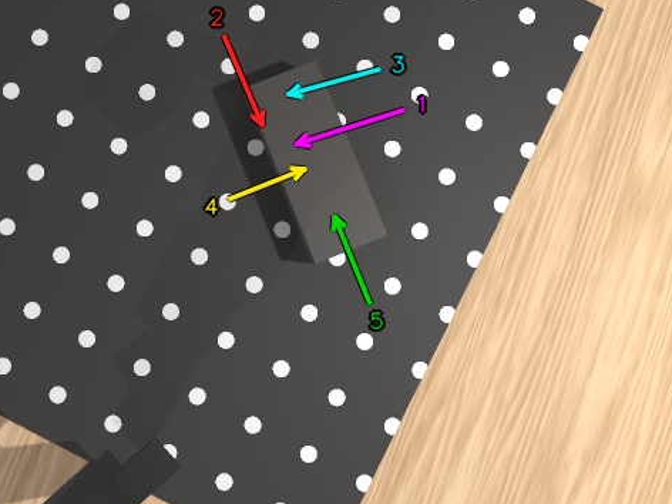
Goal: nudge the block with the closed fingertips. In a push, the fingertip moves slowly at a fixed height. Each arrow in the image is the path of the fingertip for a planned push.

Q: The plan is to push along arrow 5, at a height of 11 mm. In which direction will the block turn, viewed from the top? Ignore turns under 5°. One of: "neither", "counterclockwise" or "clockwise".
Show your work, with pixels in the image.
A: The push goes from (369, 303) to (334, 216).
In the image, it goes mostly up.
The center of mass is at (313, 164).
The push's line passes through the center of mass.
Pushing up, through the center of mass, slides it with almost no turn.
Answer: neither
